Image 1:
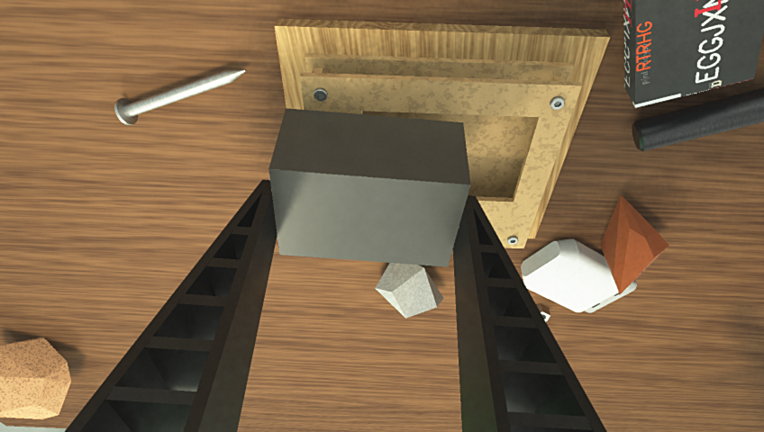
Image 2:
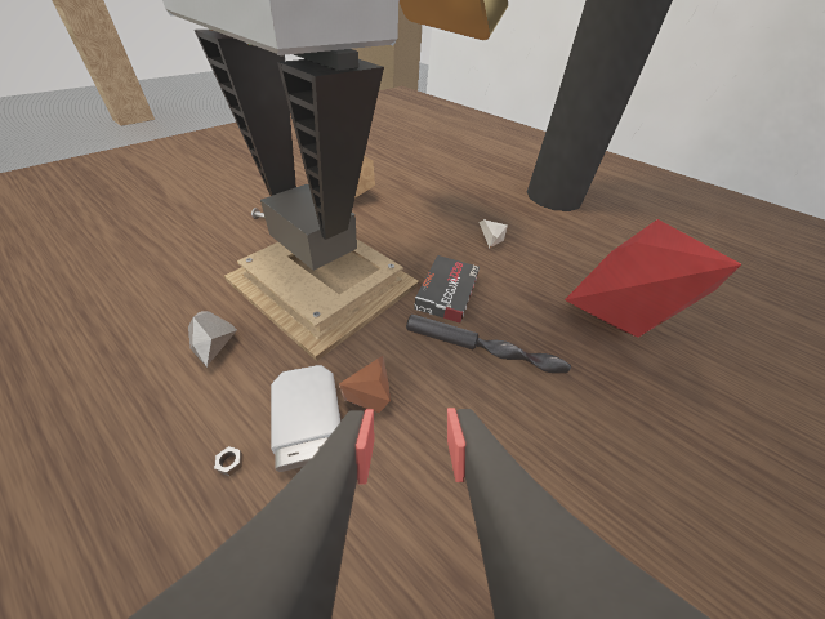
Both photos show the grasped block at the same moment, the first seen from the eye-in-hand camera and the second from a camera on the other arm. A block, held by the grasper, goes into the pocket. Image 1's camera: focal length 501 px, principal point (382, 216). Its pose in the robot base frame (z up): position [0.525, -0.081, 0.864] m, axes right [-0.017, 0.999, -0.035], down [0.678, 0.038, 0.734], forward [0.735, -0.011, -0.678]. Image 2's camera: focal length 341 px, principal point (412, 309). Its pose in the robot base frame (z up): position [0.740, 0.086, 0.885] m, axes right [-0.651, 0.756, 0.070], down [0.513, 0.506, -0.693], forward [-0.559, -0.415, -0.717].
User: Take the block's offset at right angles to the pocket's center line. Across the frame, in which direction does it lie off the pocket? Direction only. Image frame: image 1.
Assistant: left
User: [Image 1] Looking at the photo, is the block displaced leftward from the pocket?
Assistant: Yes
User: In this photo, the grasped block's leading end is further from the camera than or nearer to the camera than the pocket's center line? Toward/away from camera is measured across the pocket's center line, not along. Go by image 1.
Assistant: nearer
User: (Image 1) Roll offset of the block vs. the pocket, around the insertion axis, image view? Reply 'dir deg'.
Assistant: cw 3
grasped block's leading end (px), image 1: (371, 160)
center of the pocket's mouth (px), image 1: (443, 160)
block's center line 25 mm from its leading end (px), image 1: (367, 219)
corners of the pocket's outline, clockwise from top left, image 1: (361, 110), (539, 117), (513, 202), (363, 196)
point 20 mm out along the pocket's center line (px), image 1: (447, 204)
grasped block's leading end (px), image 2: (312, 241)
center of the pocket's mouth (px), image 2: (333, 262)
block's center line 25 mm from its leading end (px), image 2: (307, 208)
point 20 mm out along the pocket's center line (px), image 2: (330, 236)
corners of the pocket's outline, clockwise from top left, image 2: (286, 256), (329, 235), (381, 268), (339, 294)
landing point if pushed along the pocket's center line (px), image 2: (313, 246)
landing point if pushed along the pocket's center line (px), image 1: (372, 153)
